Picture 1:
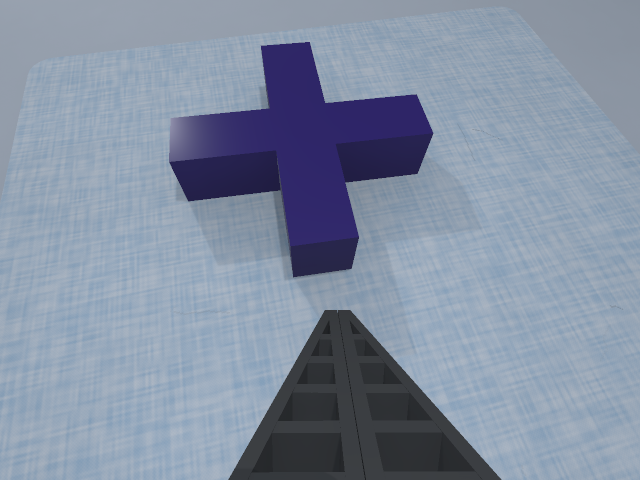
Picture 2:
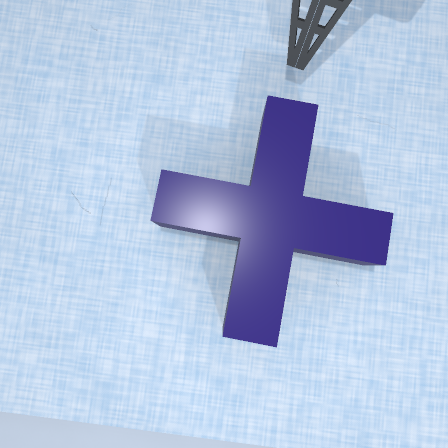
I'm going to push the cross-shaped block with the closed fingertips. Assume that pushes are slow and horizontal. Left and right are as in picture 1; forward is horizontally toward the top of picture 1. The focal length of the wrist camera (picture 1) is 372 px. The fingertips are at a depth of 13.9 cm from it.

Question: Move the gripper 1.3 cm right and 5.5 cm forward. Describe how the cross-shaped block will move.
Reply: It slides, and turns counterclockwise by about 15° (seen from above).

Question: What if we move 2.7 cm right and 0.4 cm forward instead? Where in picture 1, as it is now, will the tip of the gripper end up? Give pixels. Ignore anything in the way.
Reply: (407, 307)

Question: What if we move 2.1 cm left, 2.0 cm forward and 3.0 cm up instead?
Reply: (279, 229)

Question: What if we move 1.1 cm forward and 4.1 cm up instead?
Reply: (345, 238)

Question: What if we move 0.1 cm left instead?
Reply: (334, 316)
